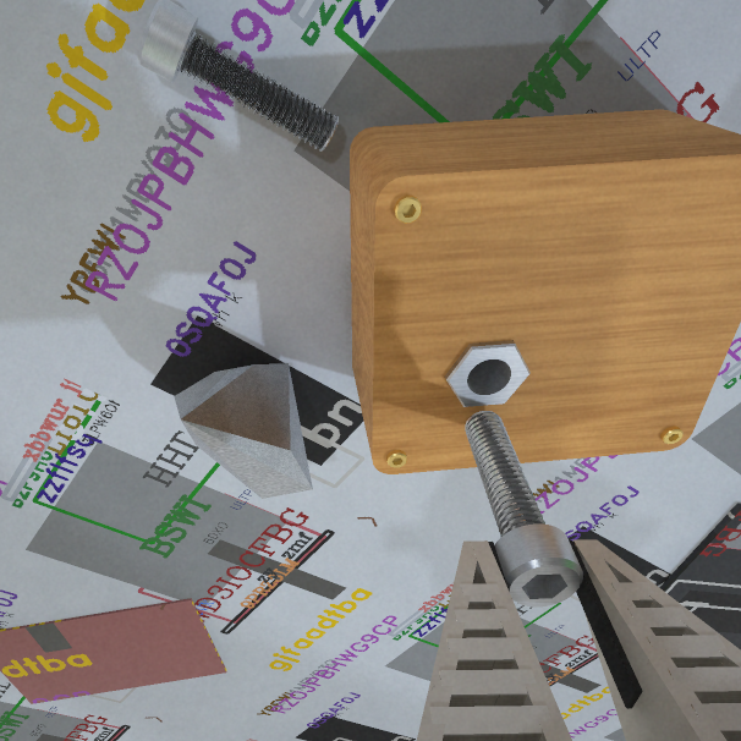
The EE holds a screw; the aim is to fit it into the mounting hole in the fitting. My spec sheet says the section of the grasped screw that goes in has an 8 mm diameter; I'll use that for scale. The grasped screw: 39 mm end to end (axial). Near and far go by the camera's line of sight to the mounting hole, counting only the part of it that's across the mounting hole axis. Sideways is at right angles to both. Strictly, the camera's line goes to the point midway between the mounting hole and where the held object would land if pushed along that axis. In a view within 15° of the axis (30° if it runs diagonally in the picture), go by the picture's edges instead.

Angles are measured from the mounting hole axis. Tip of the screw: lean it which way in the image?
Left
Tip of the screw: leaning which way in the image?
Right
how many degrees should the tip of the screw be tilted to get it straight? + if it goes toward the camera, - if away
+2°
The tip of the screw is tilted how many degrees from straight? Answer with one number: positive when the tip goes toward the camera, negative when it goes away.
-2°
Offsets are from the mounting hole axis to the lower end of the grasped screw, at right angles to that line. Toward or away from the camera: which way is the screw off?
Away from the camera
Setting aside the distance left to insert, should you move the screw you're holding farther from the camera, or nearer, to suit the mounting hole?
Nearer
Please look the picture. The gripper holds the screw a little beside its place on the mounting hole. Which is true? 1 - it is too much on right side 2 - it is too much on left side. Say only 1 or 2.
2
